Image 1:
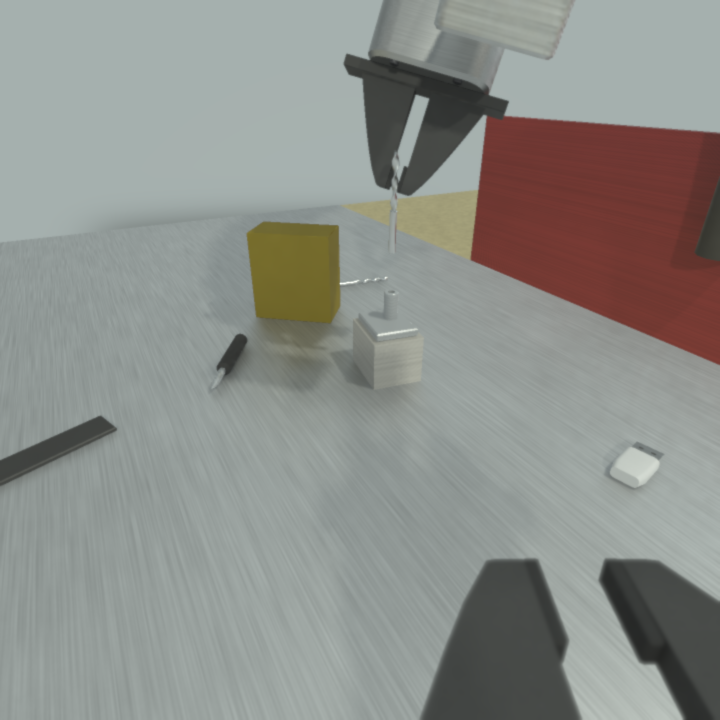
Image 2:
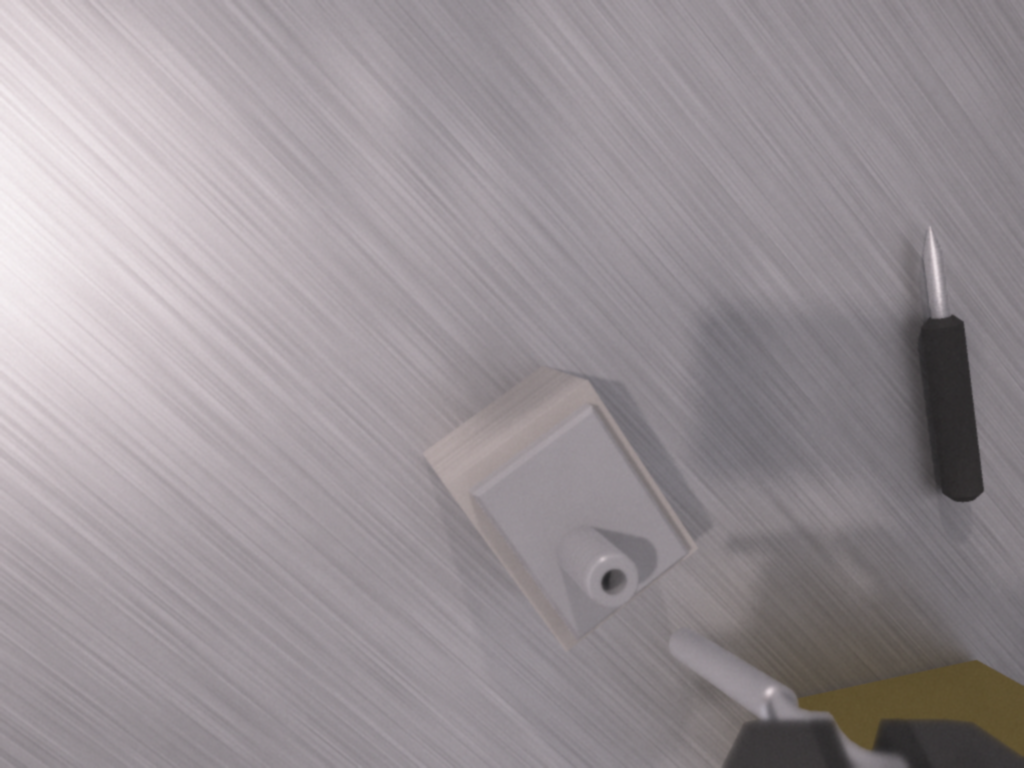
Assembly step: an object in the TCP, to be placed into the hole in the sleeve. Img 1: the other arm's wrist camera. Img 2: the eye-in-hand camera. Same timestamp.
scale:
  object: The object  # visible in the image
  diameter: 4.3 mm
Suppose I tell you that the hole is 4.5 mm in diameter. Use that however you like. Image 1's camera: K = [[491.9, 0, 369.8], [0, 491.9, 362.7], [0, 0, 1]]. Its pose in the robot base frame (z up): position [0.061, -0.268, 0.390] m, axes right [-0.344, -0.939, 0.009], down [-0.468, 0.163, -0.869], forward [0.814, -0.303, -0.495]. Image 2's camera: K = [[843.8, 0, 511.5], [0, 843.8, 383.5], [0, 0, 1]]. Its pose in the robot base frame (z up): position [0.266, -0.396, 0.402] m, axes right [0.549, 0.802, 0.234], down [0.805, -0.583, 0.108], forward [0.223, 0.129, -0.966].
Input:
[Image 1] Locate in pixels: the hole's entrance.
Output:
(391, 291)

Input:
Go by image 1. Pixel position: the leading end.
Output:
(391, 252)

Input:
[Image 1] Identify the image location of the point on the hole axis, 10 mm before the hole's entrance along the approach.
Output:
(391, 276)

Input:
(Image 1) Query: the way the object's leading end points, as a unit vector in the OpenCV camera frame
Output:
[-0.01, 0.78, 0.63]

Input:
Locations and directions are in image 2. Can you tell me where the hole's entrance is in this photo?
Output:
(614, 582)

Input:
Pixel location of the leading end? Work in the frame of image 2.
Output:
(683, 643)

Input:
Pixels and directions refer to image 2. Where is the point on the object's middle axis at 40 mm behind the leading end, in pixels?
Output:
(856, 757)

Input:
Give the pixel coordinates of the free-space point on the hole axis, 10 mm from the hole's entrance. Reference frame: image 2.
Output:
(636, 603)

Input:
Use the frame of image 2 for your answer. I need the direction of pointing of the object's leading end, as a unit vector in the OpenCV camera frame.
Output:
[-0.19, 0.04, 0.98]

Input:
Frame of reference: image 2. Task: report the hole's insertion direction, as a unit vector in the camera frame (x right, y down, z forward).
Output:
[-0.23, -0.11, 0.97]

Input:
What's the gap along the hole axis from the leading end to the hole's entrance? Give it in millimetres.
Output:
26 mm

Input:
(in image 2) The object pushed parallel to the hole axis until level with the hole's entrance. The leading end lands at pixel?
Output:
(616, 580)

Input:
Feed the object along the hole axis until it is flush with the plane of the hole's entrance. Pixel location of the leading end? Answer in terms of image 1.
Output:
(390, 291)

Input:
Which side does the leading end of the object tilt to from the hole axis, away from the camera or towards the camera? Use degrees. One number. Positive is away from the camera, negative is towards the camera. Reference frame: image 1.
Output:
9

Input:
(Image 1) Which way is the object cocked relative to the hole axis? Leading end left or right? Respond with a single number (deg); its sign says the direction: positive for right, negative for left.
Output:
-1

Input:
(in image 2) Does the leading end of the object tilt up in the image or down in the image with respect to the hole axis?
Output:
down

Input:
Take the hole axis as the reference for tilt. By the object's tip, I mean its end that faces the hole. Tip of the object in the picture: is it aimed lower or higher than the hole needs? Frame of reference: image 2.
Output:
lower
